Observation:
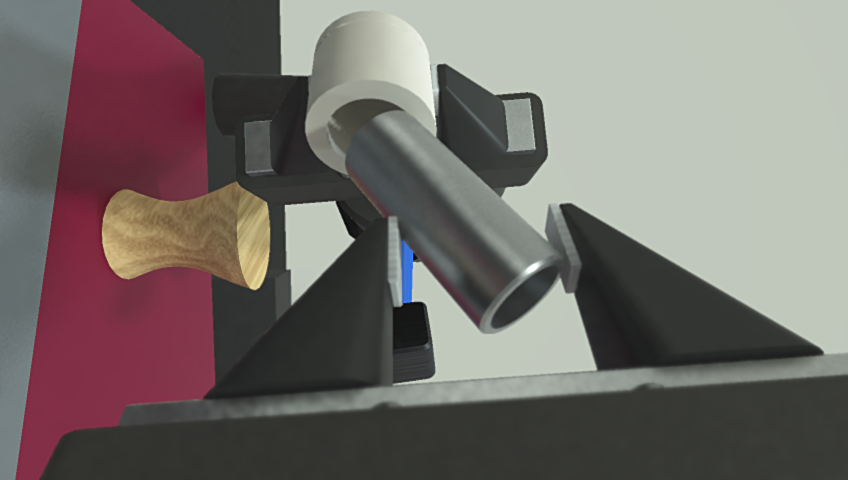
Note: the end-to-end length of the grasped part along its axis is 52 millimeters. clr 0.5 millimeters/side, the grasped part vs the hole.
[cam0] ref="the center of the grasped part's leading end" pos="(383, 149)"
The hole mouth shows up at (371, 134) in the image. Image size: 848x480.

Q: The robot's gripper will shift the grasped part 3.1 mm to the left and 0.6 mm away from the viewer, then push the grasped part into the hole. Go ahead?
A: No. Tilt the grasped part's rear end 31.7 degrees to the left and 4.5 degrees away from the viewer, pivoting on its leading end. Then make that move, and slide it straight in.
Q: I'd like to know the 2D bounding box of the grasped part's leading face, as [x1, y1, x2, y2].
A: [345, 110, 419, 185]
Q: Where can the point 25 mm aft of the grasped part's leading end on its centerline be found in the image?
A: (443, 212)
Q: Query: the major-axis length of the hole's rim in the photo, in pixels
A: 90
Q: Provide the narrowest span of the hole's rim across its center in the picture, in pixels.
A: 67
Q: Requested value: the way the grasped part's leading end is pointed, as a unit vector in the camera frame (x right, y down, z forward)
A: [-0.57, -0.66, 0.49]
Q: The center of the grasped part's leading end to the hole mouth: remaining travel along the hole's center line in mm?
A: 6.0 mm
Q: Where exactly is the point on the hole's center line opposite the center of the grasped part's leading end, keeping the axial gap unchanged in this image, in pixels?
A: (371, 151)
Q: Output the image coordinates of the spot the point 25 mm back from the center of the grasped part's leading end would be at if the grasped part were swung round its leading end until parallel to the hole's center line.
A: (384, 230)
